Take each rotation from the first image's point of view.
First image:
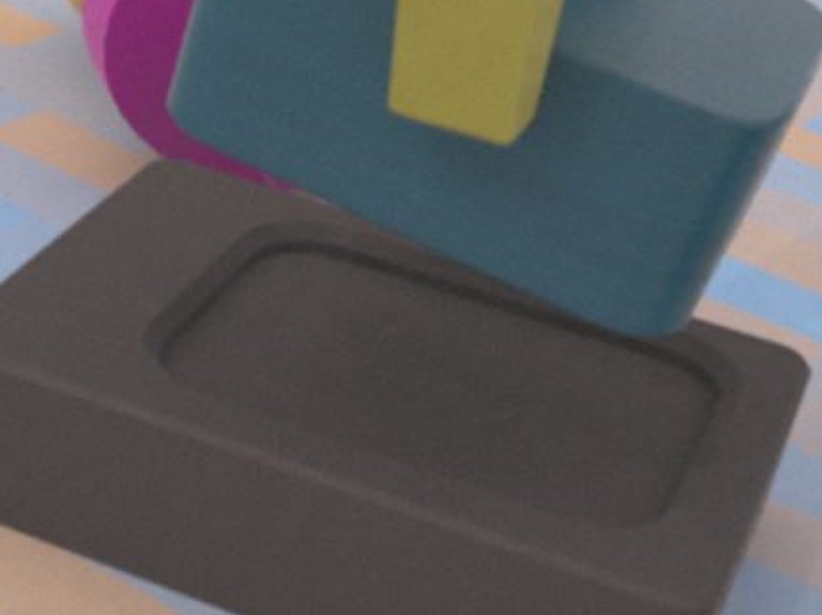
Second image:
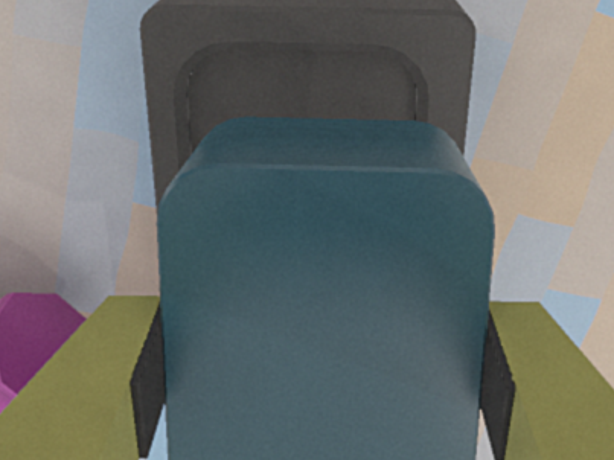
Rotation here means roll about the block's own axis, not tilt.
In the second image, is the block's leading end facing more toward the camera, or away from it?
away
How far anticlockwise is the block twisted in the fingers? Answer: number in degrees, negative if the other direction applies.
-0.1
